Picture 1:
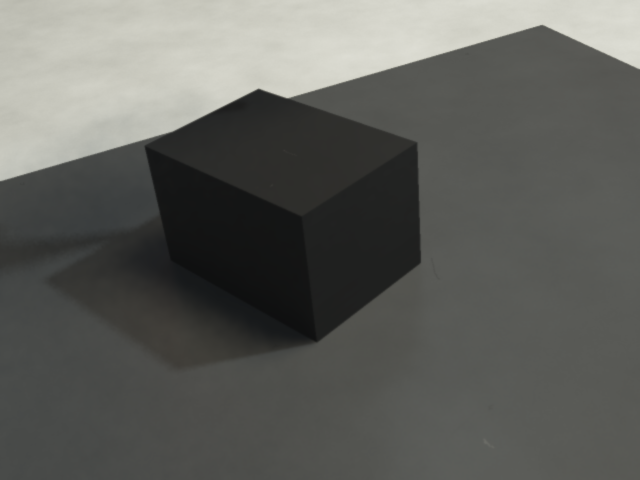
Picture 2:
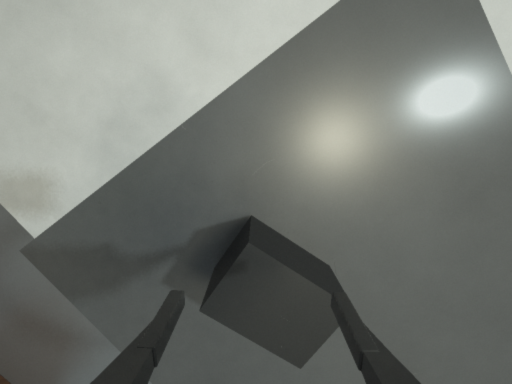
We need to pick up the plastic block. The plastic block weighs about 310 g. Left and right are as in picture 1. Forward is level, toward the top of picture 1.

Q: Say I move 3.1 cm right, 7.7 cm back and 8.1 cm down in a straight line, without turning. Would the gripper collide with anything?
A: Yes.
